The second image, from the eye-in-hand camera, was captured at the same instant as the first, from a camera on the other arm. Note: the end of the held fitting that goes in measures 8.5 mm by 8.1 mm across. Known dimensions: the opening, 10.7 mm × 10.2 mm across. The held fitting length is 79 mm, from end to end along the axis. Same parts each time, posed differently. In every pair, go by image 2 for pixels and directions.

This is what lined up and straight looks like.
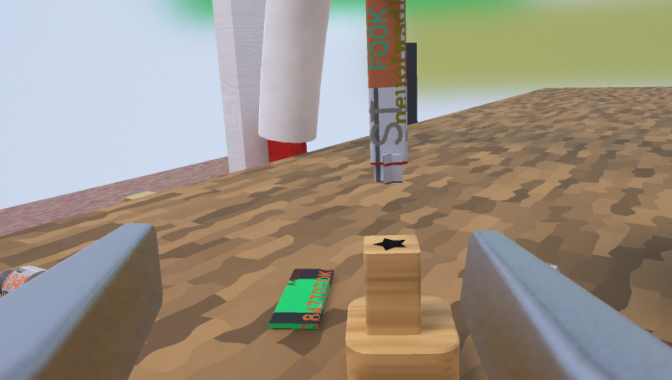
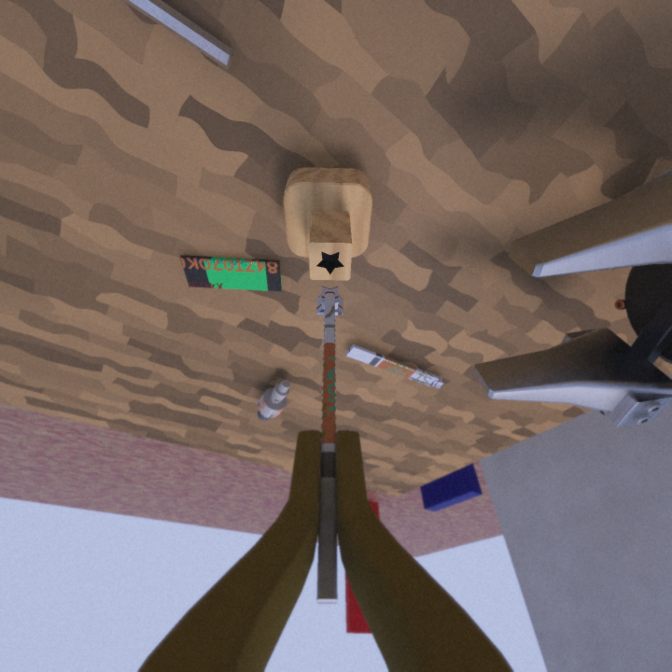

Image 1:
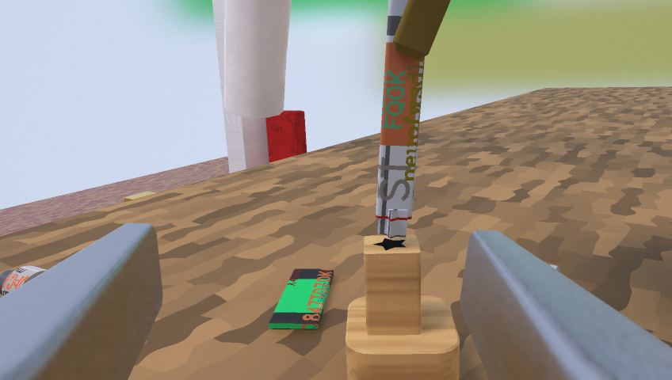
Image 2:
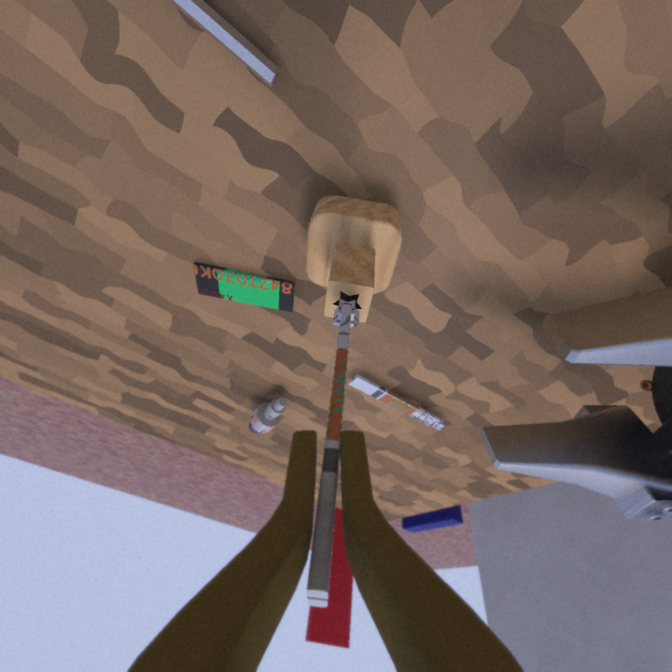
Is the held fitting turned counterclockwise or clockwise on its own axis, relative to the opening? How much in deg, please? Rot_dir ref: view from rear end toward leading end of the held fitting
5.5° counterclockwise
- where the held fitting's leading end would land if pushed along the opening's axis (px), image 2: [347, 301]

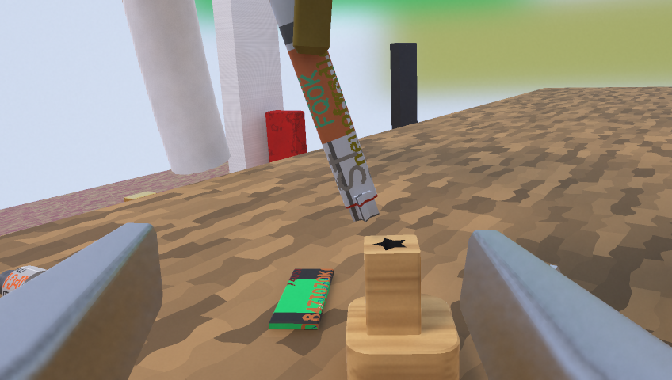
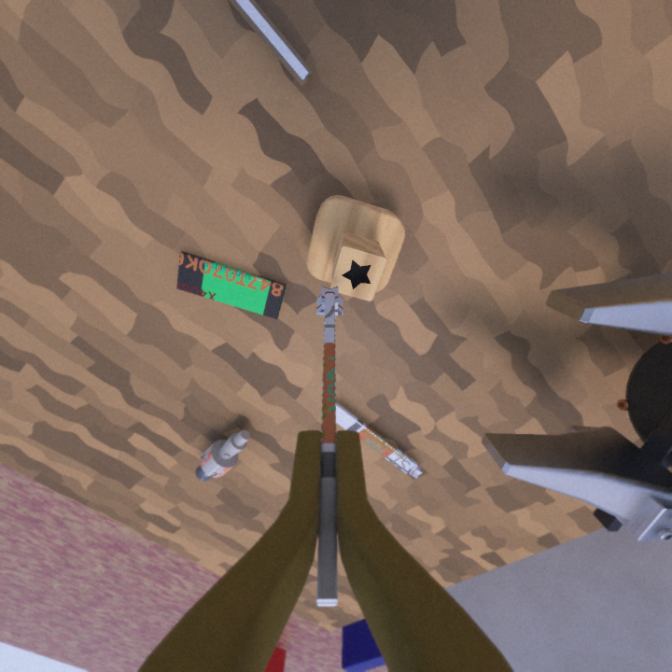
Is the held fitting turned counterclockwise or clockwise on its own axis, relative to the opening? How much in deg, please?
14.2° counterclockwise
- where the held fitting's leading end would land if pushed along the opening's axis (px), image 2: [330, 287]

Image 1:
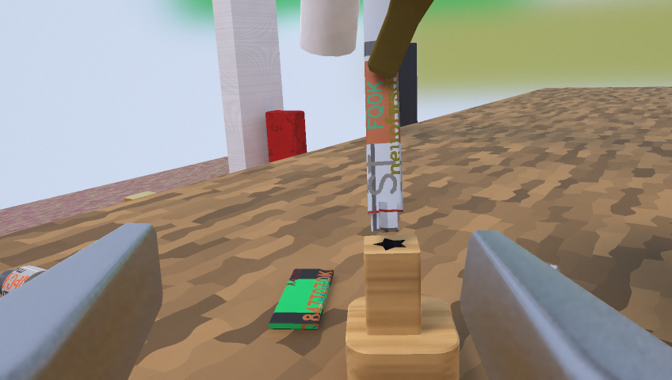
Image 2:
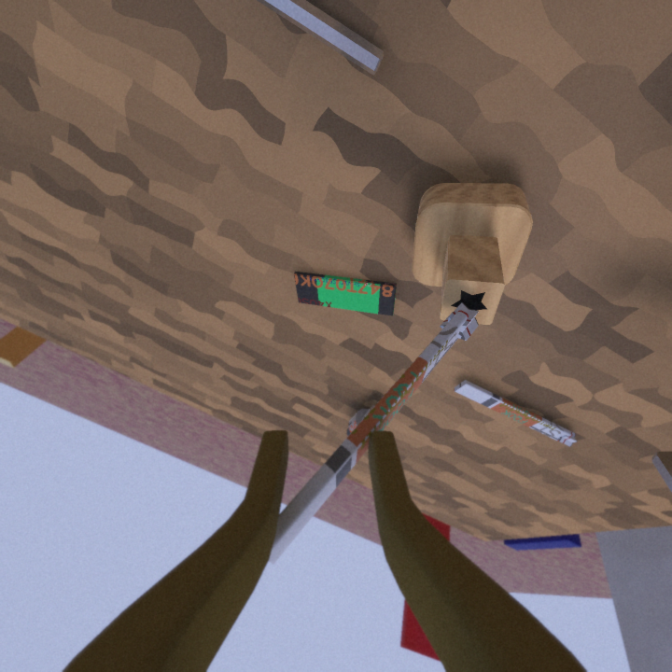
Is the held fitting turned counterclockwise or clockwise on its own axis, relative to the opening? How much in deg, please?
6.3° clockwise
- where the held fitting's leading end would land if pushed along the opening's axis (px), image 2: [466, 306]

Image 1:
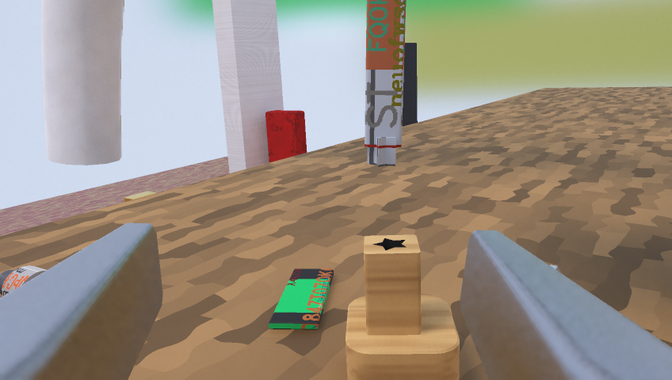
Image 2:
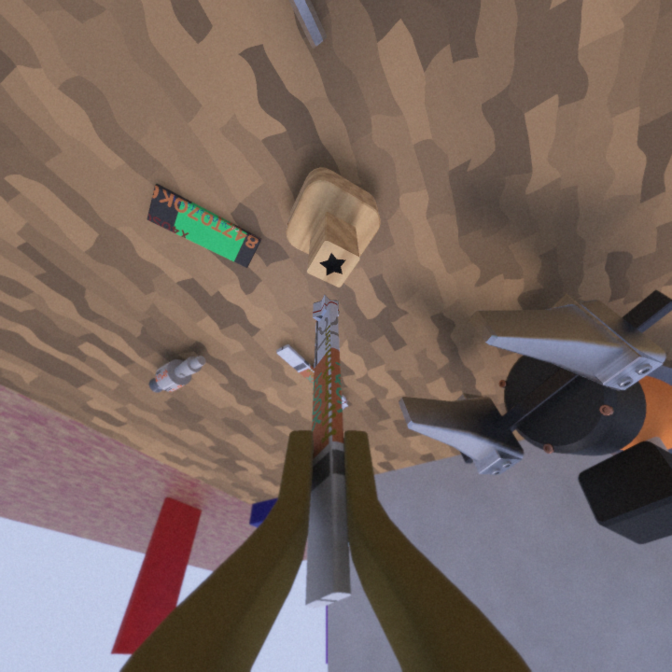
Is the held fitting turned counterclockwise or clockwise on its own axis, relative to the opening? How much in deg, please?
0.3° clockwise
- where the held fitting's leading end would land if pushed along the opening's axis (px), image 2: [326, 266]

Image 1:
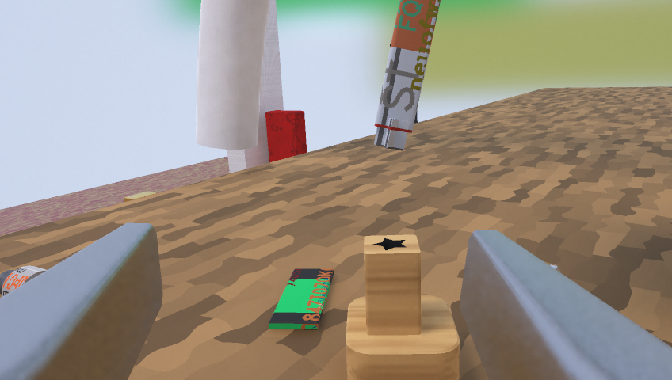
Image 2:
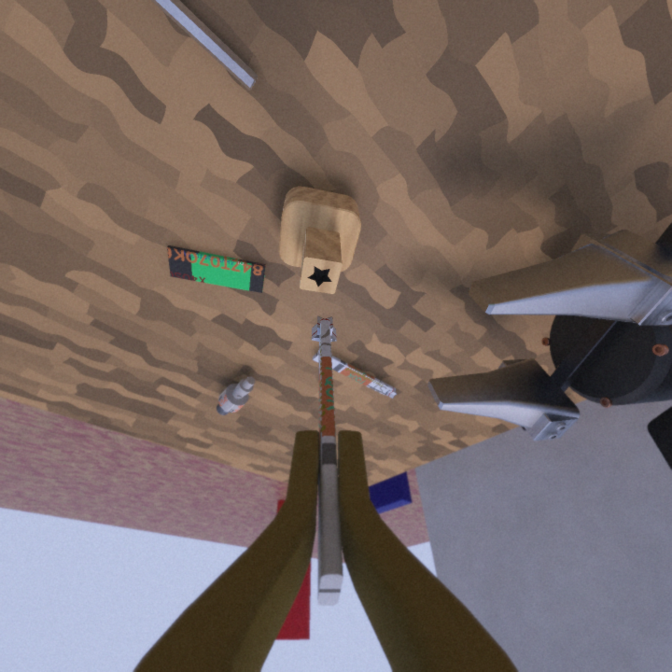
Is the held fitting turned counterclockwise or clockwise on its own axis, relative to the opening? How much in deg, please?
6.5° counterclockwise
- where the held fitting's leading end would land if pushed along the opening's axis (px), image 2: [323, 276]
